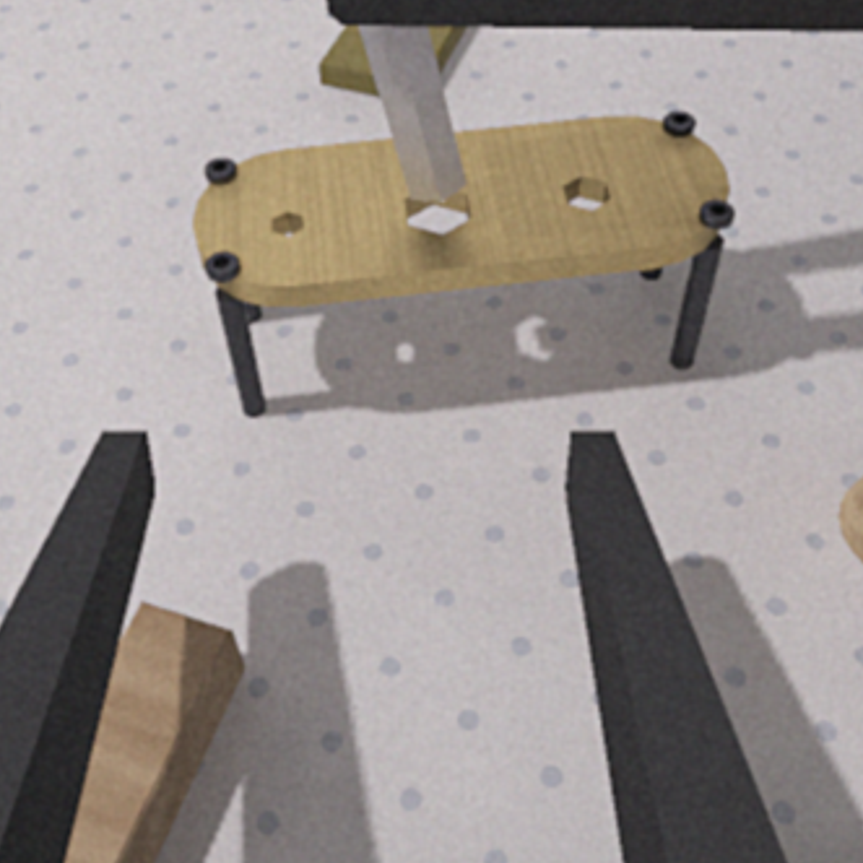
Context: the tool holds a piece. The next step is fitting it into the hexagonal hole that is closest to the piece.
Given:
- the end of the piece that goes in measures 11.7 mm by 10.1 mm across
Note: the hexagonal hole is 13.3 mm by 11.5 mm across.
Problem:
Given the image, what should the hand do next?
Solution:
Swing the piece's top 11 degrees right and 2 degrees closer to the camera, pivoting on its tip. Then push it straight in.

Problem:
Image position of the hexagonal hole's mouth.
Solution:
[437, 208]

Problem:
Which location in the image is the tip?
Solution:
[437, 184]

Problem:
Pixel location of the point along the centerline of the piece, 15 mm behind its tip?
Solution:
[418, 115]

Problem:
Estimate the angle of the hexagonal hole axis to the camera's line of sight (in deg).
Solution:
47

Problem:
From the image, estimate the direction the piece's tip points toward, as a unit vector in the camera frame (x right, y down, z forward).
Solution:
[0.23, 0.64, 0.74]

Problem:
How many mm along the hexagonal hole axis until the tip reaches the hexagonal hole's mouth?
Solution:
5.9 mm

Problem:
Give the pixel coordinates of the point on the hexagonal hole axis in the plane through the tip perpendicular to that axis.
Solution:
[437, 183]

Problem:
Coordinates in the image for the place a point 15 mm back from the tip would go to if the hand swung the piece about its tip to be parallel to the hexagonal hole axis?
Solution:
[436, 115]

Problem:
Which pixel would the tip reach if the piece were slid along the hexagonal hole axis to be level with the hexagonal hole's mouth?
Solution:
[437, 209]
